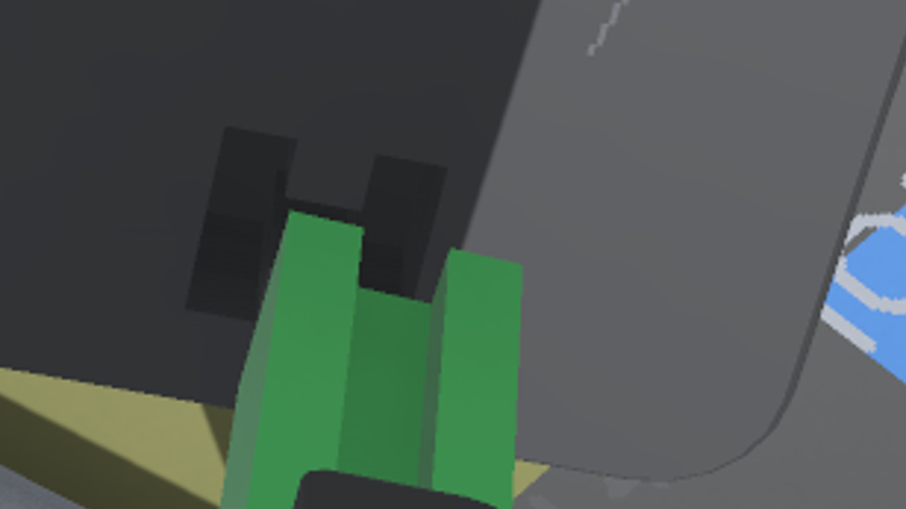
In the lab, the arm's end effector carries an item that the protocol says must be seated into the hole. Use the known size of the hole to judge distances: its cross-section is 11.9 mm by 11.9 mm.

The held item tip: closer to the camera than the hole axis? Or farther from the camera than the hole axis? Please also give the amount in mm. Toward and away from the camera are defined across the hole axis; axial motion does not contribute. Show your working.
Tip at [378, 326], hole at [314, 239]
Gap along the axis ≈ 10.7 mm
Pushed straight in, it lands at [381, 206]
Its miss has a component of 36.2 px closer to the camera
Scale that way ≈ 15.81 px/mm
Offset = 36.2 / 15.81 = 2.3 mm
Answer: Closer, 2.3 mm
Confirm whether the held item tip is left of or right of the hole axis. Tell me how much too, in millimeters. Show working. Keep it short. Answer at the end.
Tip at [378, 326], hole at [314, 239]
Gap along the axis ≈ 10.7 mm
Pushed straight in, it lands at [381, 206]
Its miss has a component of 65.7 px right
Scale that way ≈ 18.93 px/mm
Offset = 65.7 / 18.93 = 3.5 mm
Answer: Right, 3.5 mm
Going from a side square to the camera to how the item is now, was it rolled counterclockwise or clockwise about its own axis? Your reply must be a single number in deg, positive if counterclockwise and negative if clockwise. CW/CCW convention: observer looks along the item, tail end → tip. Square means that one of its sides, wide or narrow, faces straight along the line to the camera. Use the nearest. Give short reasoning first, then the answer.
Across its tip, its midline runs from [263, 300] to [492, 353]
Square to the camera, that would run from [261, 314] to [495, 338]
So it's rolled about 9° clockwise
Answer: -9
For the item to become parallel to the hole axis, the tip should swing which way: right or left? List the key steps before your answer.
Tip at [378, 326]
10 mm back along its center line: [364, 466]
If it were straight, that would be at [374, 453]
The difference has a component of 9.7 px left
At about 21.37 px/mm, that's 9.7 / 21.37 = 0.5 mm
Its tail end leans asin(0.5 / 10) = 3° that way, so its tip points right
Answer: Left
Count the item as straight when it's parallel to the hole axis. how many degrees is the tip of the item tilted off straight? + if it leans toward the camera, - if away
+4°
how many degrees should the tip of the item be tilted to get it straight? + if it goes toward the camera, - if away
-4°
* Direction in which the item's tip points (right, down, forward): [0.06, -0.51, 0.86]
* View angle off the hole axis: 34 degrees
